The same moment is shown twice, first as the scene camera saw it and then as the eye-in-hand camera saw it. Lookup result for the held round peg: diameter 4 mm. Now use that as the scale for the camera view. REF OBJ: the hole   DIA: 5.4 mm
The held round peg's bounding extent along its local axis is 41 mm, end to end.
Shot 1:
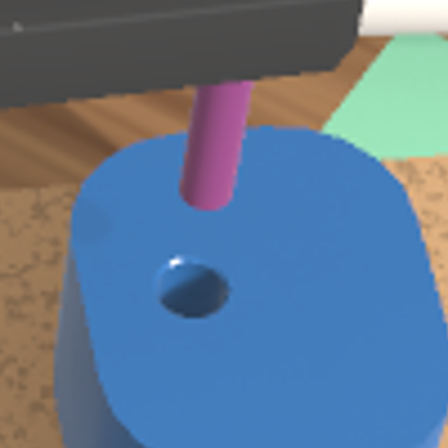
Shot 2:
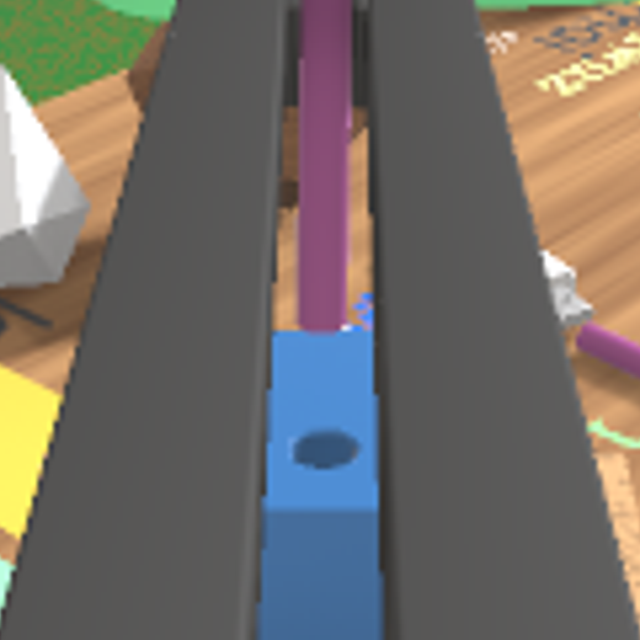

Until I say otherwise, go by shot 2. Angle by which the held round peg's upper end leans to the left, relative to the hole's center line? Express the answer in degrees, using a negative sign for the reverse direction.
-0.1
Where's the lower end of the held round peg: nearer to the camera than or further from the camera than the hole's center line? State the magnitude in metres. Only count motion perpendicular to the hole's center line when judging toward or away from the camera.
0.000 m
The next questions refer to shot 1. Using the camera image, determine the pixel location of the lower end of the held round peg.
(205, 189)
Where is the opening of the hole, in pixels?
(191, 287)
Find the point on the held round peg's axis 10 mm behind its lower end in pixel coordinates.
(221, 103)
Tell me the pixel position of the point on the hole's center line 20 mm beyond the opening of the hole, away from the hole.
(219, 121)
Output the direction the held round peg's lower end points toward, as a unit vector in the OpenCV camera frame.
[-0.01, 0.58, 0.81]
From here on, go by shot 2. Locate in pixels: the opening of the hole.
(323, 448)
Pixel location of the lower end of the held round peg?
(321, 321)
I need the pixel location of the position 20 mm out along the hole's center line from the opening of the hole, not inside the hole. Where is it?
(326, 229)
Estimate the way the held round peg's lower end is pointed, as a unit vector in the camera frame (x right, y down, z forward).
[-0.04, 0.93, 0.35]
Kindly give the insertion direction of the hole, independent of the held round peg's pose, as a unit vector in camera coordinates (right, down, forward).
[-0.03, 0.93, 0.35]
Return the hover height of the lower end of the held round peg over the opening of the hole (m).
0.012 m
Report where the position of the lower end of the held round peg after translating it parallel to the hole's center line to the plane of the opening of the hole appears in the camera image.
(319, 448)
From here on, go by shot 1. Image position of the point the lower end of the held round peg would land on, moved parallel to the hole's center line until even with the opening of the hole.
(189, 284)
